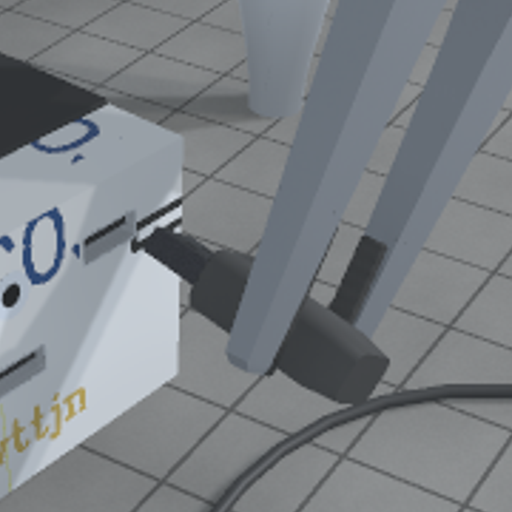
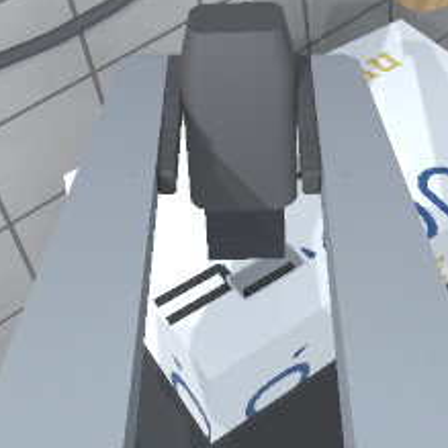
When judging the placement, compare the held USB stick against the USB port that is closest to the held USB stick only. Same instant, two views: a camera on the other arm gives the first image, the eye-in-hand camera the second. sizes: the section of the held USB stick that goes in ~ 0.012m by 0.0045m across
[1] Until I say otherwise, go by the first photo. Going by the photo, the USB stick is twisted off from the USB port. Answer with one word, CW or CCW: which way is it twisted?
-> CW
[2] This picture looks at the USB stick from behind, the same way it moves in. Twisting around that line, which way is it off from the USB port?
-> Clockwise.
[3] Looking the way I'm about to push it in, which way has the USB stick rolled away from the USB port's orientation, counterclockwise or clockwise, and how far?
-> Clockwise, 35°.
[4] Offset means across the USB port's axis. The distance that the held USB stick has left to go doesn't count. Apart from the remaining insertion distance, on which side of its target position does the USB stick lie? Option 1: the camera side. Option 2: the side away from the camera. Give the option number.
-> 2
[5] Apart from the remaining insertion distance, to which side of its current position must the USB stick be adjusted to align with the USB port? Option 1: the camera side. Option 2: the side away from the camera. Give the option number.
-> 1
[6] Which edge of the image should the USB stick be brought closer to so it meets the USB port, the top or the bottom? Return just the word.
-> bottom
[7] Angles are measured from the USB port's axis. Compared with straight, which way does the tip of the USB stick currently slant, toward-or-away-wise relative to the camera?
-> Toward the camera
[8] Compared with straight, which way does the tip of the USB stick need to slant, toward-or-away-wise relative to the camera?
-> Away from the camera
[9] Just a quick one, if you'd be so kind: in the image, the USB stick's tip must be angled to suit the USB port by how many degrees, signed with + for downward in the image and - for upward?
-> +8°
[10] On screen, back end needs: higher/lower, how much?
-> Higher, 8°
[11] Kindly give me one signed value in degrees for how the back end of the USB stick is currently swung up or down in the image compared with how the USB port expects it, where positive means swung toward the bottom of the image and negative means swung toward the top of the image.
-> +8°
